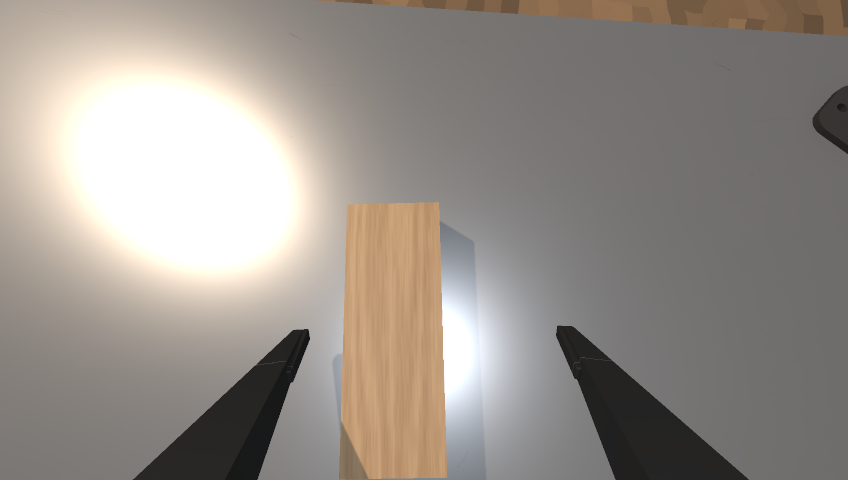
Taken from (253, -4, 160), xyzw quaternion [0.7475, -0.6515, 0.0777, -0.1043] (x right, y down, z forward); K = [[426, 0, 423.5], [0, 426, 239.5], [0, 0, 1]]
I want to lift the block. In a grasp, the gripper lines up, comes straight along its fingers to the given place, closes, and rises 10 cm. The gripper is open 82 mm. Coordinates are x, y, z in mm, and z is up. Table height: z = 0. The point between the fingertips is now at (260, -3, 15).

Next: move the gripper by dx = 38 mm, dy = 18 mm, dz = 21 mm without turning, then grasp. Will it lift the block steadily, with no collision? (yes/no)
no
